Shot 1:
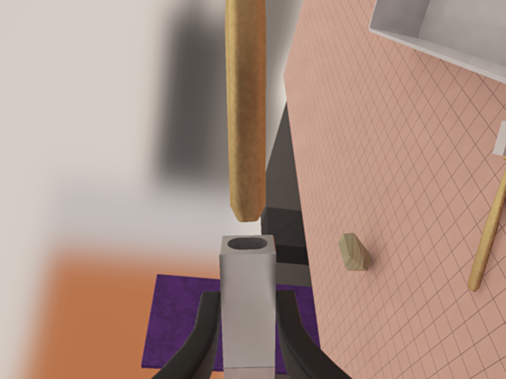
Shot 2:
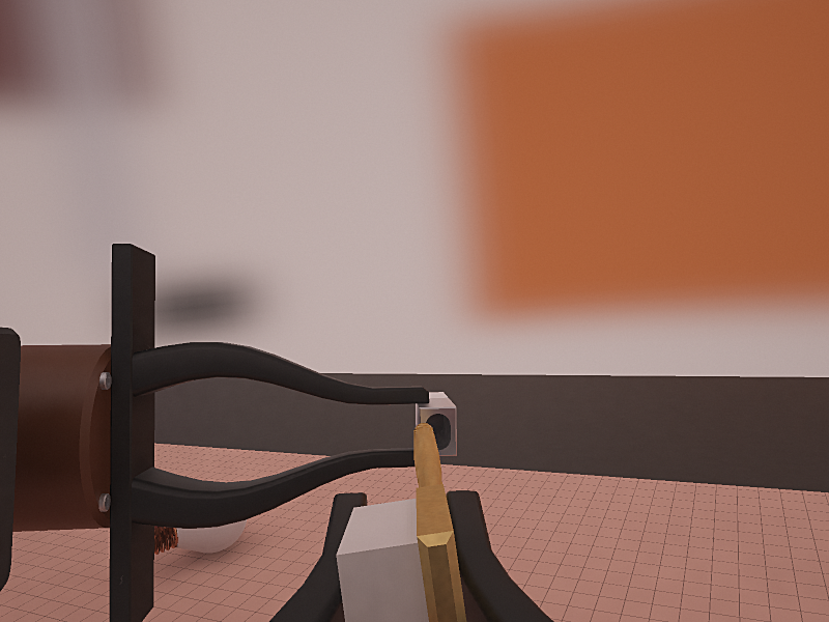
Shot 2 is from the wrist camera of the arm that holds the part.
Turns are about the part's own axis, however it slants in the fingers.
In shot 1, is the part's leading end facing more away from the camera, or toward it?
Away

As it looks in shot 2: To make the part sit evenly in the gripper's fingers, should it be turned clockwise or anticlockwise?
Clockwise

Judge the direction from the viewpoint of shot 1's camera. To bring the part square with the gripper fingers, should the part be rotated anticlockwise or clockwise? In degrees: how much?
Clockwise, 7°

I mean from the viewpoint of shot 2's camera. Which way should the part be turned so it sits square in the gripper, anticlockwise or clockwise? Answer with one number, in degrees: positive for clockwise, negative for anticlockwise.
7
